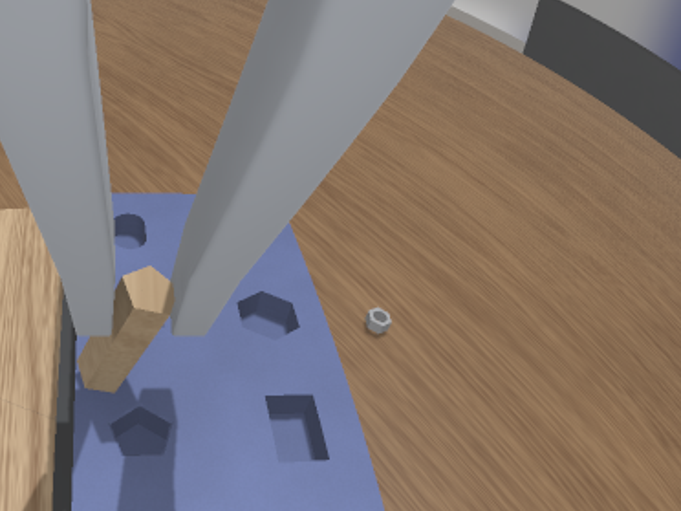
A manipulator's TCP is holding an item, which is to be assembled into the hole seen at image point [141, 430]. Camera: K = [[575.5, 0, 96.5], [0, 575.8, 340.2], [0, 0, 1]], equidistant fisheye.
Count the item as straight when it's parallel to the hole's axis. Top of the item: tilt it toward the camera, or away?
Away
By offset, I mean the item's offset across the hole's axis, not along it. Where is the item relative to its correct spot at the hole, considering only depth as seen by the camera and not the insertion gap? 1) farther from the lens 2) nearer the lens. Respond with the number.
1
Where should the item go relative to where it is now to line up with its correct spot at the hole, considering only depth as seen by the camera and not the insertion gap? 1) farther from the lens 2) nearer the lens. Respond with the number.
2
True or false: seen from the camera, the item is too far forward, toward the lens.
False
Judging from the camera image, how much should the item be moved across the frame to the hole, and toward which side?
12 mm toward the right
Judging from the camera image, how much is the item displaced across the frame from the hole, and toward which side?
12 mm toward the left
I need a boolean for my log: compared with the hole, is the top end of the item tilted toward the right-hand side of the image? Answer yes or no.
yes
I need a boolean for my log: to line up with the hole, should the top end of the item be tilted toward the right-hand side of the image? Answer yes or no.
no
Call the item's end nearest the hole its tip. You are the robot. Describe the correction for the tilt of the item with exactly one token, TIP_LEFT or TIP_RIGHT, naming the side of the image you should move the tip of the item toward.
TIP_RIGHT
